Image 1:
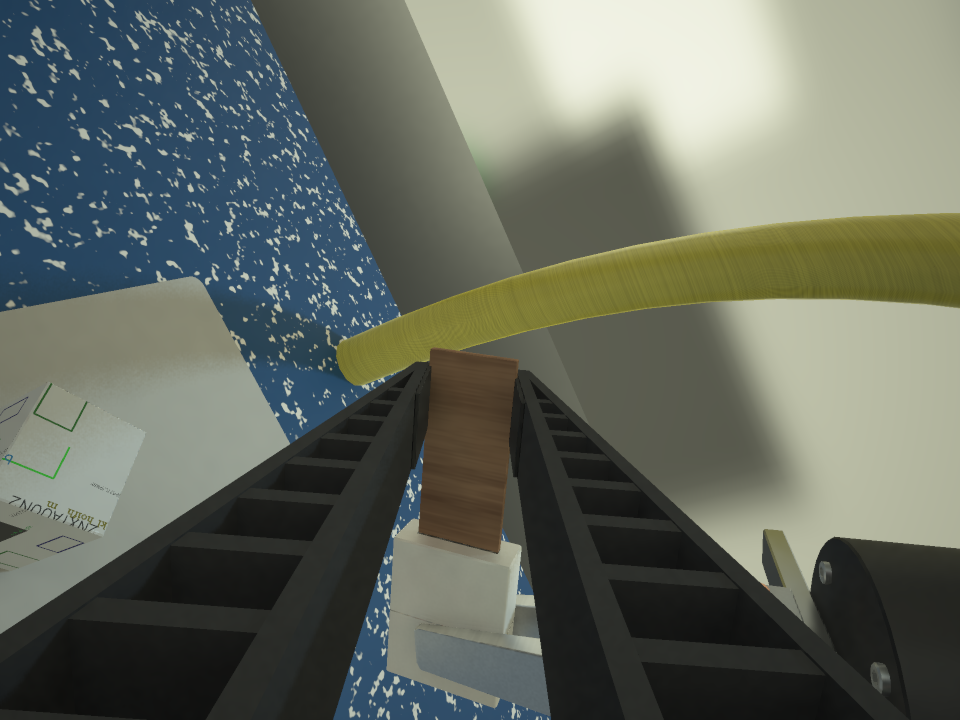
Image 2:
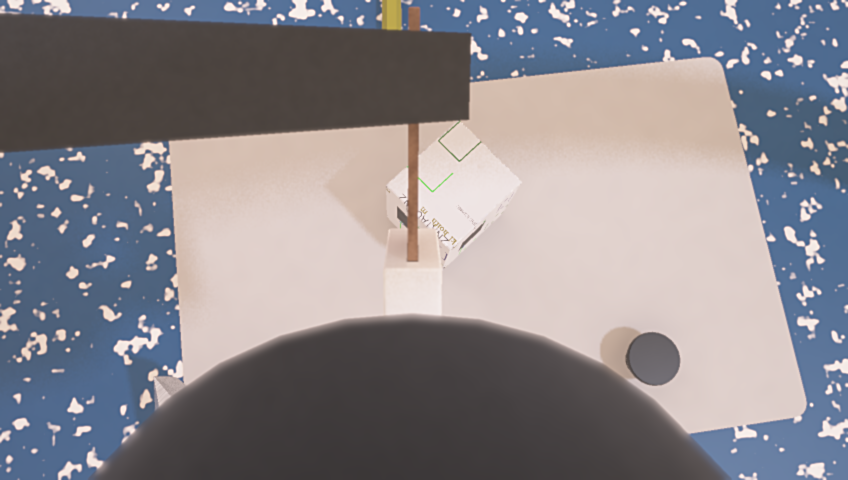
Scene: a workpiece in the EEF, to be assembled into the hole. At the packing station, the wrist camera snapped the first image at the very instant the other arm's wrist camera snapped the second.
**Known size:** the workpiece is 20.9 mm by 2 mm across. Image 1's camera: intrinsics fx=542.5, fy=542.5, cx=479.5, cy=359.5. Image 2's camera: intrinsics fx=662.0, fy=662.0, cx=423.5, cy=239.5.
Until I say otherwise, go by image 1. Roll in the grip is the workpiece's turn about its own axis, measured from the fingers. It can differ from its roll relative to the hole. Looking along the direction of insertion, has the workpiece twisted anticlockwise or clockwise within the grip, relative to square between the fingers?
clockwise
